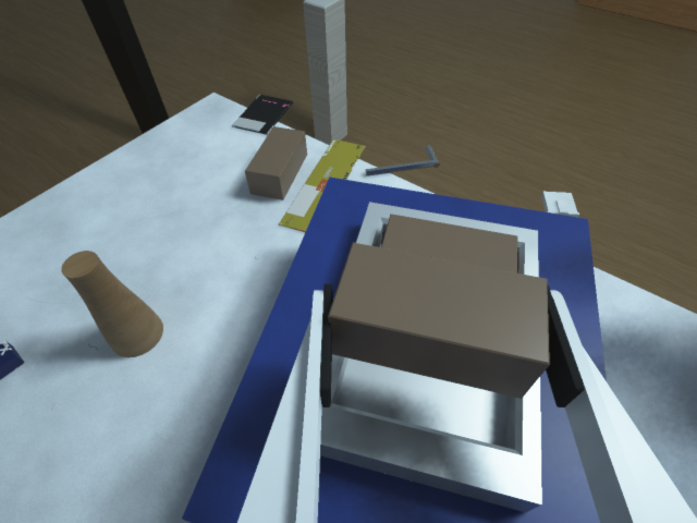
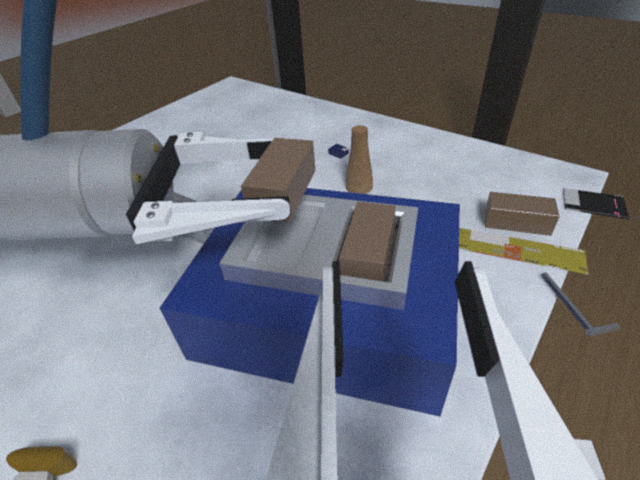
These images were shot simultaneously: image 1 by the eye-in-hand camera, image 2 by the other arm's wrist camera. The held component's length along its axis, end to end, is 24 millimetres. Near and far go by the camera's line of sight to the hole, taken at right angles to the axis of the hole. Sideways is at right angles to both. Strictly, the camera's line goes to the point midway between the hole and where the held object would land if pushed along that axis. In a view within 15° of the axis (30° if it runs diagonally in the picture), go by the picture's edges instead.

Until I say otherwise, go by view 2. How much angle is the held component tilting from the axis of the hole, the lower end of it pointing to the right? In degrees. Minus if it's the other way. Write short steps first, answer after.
Lower end at [284, 192]
20 mm back along its center line: [280, 166]
If it were straight, that would be at [280, 166]
The difference has a component of 0.1 px to the left
At about 1.61 px/mm, that's 0.1 / 1.61 = 0.1 mm
Its rear end leans asin(0.1 / 20) = 0° that way
Answer: 0
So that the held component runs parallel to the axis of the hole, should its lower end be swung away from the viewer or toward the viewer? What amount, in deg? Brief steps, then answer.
Lower end at [284, 192]
20 mm back along its center line: [280, 166]
If it were straight, that would be at [280, 166]
The difference has a component of 0.0 px away from the viewer
At about 0.85 px/mm, that's 0.0 / 0.85 = 0.0 mm
Its rear end leans asin(0.0 / 20) = 0° that way
Answer: 0 deg
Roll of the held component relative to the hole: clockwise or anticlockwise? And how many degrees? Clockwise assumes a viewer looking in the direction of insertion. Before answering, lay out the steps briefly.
Across its lower end, its midline runs from [265, 190] to [303, 194]
Matched to the hole, that would run from [265, 190] to [303, 194]
So it's rolled about 0°
Answer: 0 deg
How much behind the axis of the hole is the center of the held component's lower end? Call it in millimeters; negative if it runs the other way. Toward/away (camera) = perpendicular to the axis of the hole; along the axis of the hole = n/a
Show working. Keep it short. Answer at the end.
View 2: lower end at [284, 192], hole at [286, 229]
View 1: lower end at [429, 337], hole at [427, 377]
Let g be the gap along the axis, d the offset away from view 2's camera, and s the offset to the right in view 2
s ≈ 1.7 mm
In view 2 it looks 24.3 mm out along the axis: 0.77 g + 0.64 d = 24.3
In view 1 it looks -3.3 mm across the axis (right is positive): -0.85 d - 0.52 s = -3.3
Solving: g = 29.2 mm, d = 2.8 mm
Answer: 2.8
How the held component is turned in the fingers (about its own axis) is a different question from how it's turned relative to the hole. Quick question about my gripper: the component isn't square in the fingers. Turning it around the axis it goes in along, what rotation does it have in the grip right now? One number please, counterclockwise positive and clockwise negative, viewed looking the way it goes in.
-15°
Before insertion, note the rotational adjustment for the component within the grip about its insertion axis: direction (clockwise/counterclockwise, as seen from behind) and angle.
Counterclockwise, 15°
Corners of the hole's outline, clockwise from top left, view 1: [354, 320], [518, 356], [516, 448], [331, 401]
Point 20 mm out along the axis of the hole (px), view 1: [435, 353]
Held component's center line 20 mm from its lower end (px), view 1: [438, 303]
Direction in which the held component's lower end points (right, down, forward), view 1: [0.02, 0.62, 0.79]
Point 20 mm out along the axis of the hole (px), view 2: [283, 206]
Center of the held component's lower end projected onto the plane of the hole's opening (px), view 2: [288, 226]
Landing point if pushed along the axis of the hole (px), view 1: [419, 374]
